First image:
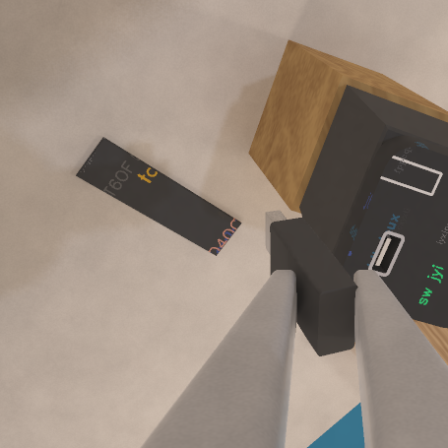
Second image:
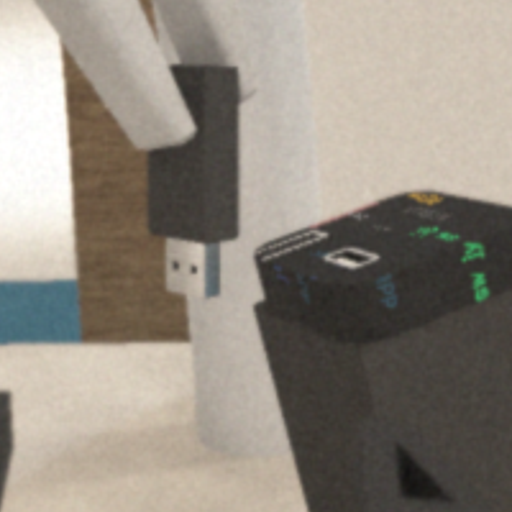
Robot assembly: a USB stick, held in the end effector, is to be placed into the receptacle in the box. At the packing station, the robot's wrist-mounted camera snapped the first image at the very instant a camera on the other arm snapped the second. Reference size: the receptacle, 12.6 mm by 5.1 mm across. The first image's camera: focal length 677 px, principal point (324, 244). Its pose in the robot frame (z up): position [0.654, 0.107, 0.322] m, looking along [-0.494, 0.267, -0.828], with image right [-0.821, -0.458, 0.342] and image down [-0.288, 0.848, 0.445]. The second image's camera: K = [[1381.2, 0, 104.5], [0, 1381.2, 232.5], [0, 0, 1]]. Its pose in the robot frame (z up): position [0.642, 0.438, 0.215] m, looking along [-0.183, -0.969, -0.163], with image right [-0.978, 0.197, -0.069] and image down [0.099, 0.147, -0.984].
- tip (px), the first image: (272, 229)
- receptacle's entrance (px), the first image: (386, 254)
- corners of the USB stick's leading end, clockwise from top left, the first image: (265, 211), (280, 209), (280, 246), (265, 248)
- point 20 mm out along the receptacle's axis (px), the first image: (402, 282)
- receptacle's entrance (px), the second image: (350, 257)
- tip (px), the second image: (192, 293)
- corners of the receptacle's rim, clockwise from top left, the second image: (327, 257), (347, 249), (375, 258), (354, 266)
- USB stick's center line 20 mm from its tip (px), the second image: (192, 198)
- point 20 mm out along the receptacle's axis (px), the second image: (329, 171)
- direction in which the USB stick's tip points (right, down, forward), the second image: [0.01, 0.99, 0.17]
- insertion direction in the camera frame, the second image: [0.27, 0.94, 0.22]
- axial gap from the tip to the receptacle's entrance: 5.5 mm
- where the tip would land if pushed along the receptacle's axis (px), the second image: (199, 317)
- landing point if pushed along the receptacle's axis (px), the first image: (271, 222)
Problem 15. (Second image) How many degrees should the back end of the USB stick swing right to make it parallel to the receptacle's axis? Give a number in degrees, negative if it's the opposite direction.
-15
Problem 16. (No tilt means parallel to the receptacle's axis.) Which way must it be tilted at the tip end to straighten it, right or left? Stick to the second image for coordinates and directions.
right
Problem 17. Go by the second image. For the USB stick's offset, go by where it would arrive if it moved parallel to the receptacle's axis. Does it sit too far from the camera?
No.
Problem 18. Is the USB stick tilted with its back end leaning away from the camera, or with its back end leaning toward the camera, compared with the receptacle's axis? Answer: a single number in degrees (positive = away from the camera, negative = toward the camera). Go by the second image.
5
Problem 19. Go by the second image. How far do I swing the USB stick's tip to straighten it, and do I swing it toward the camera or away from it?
5°, away from the camera
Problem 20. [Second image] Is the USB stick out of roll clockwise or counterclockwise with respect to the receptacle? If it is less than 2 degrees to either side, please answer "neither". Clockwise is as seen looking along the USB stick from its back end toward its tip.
counterclockwise
